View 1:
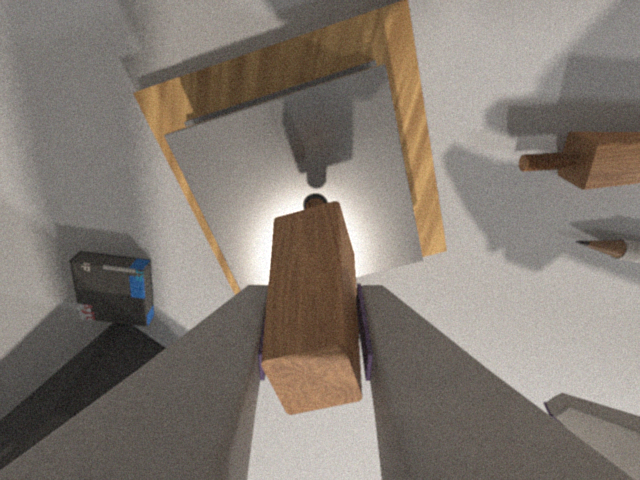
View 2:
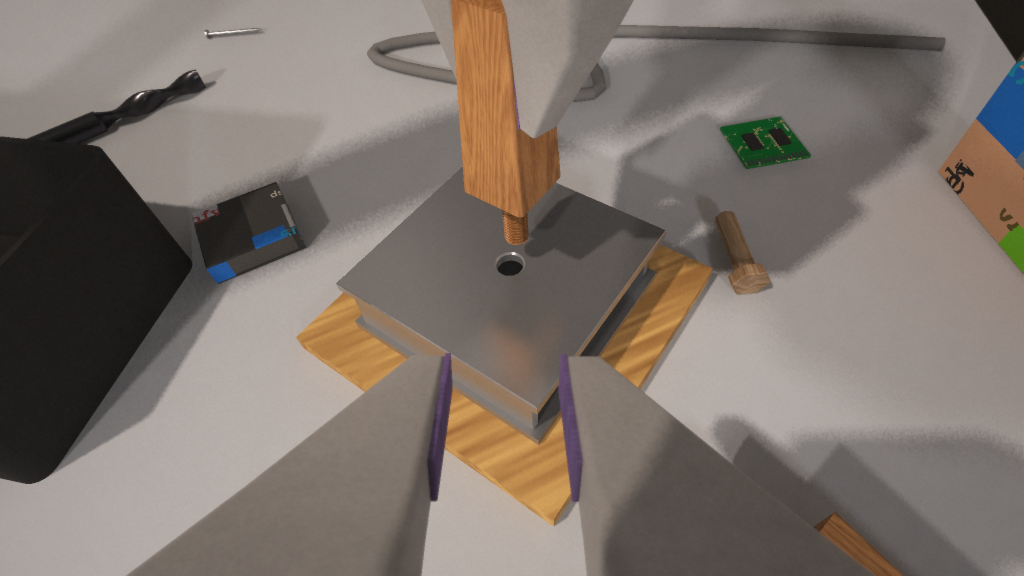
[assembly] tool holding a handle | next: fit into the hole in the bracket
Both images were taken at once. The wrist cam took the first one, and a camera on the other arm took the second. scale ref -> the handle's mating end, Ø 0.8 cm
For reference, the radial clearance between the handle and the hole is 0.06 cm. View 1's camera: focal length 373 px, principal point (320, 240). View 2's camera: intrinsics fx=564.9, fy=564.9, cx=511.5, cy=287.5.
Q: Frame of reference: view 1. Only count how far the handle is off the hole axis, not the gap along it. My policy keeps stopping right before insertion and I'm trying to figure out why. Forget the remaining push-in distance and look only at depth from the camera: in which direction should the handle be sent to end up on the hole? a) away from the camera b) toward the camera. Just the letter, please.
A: a
